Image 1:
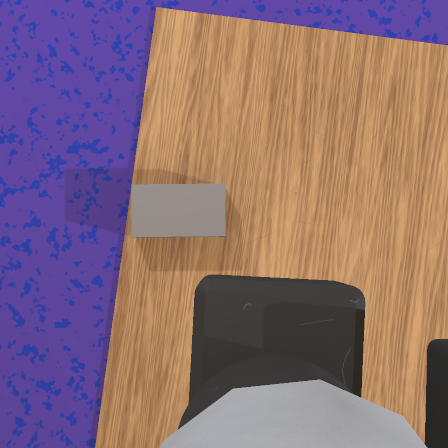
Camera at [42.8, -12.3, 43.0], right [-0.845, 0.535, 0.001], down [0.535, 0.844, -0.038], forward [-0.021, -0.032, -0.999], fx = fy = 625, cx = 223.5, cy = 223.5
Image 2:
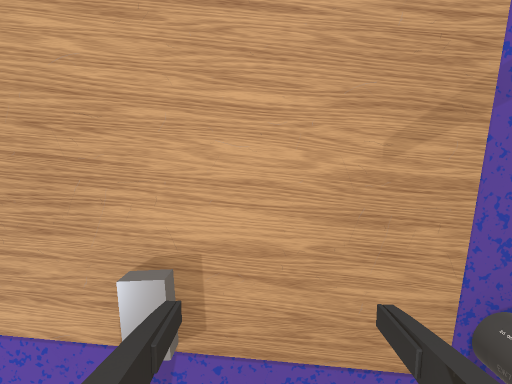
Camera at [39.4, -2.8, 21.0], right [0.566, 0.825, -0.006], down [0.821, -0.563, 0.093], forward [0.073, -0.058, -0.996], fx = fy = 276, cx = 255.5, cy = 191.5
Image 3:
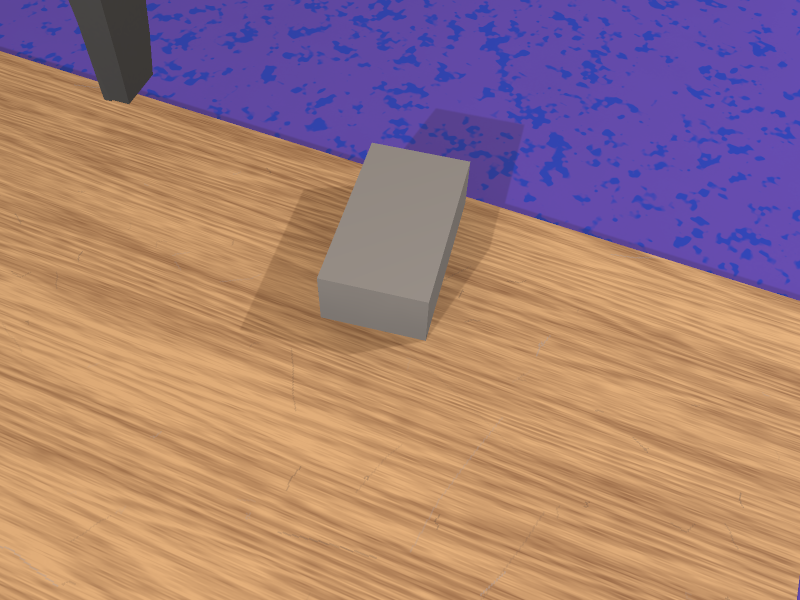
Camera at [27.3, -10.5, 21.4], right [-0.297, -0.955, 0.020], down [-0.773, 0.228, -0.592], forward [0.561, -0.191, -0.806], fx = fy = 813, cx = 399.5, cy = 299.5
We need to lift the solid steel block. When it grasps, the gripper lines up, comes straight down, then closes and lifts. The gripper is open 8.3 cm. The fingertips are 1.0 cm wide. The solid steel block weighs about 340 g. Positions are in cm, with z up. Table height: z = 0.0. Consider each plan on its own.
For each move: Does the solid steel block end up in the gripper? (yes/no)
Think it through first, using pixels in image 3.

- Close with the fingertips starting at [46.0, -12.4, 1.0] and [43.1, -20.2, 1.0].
Open fingertips: [278, 217] and [525, 231]
Their height above the table: 1.0 cm
Way in: clear.
The fingers overlap it by 1.1 cm from their tips.
Width at the pads: 3.6 cm
Once gripped, the pads press on it about 10° from head-on.
Weight: about 340 g
Center of mass: [397, 237], 0.6 cm horizontally from the middle of where it's gripped
The pads can hold that.
Answer: yes

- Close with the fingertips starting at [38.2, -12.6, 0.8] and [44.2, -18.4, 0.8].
Open fingertips: [345, 415] and [464, 221]
Their height above the table: 0.8 cm
Way in: a finger hits the solid steel block at [455, 191].
Answer: no
